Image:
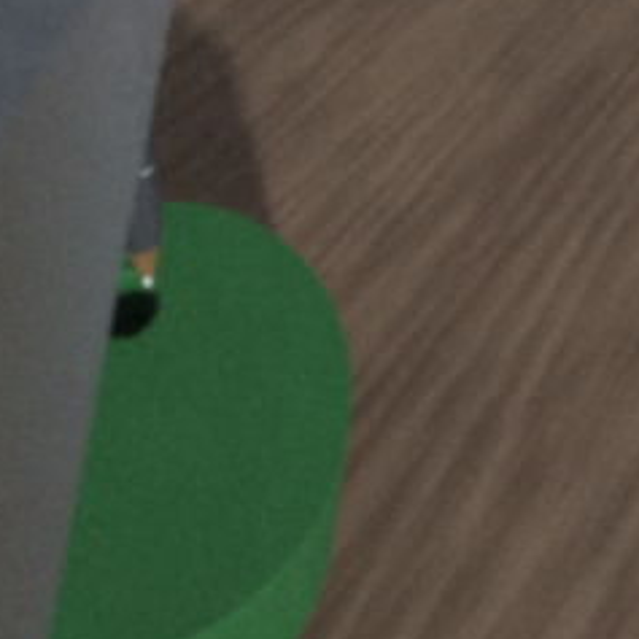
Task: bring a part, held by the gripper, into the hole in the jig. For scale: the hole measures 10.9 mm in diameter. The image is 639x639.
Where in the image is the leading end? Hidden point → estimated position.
[148, 285]
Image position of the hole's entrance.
[126, 304]
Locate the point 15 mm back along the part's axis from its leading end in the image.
[142, 235]
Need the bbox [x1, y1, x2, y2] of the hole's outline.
[92, 274, 159, 336]
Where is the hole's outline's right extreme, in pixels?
[158, 295]
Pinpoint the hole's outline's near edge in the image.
[129, 335]
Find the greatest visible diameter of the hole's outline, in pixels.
70
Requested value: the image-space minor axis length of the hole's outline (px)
58
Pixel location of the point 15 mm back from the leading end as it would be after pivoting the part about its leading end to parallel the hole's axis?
[142, 235]
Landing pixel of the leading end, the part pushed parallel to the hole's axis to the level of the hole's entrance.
[148, 289]
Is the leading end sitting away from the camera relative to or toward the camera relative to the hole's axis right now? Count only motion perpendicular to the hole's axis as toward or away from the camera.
Away
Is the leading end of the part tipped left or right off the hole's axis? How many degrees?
0.0°
